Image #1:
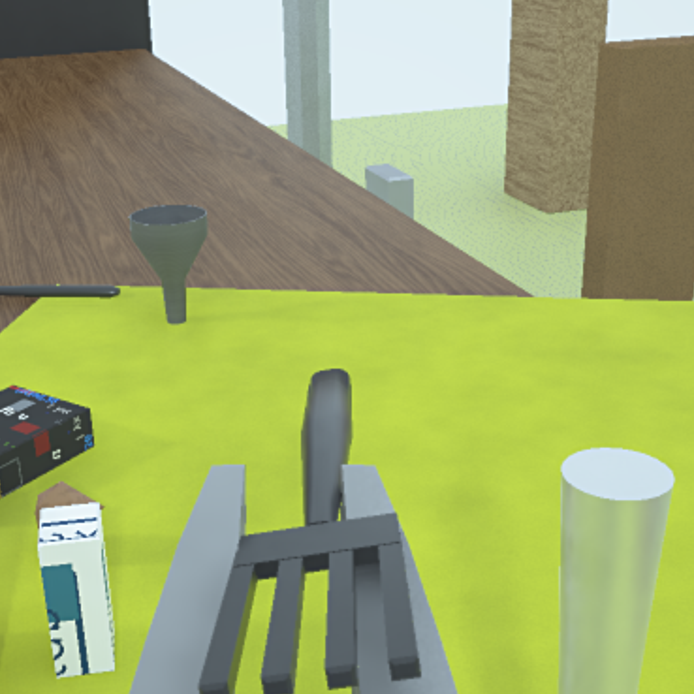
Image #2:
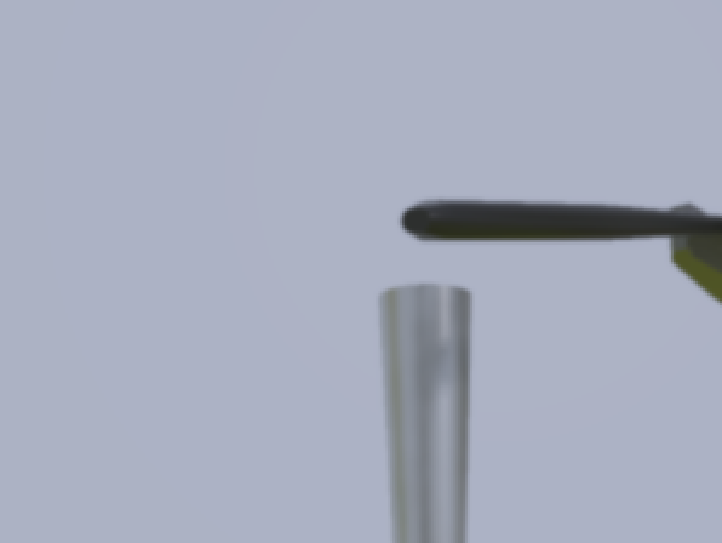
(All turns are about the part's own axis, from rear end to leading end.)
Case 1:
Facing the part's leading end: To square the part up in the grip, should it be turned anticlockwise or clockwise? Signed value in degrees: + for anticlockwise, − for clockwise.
10
